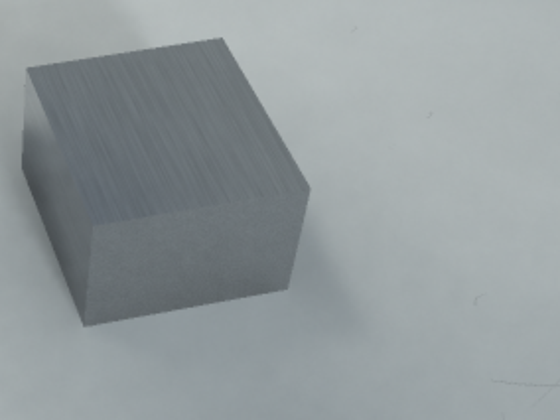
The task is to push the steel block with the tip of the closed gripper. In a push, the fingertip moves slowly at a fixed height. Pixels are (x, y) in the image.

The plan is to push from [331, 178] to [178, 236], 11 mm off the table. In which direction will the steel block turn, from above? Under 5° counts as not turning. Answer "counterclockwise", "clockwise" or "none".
clockwise

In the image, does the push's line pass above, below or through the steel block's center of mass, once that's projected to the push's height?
Below it
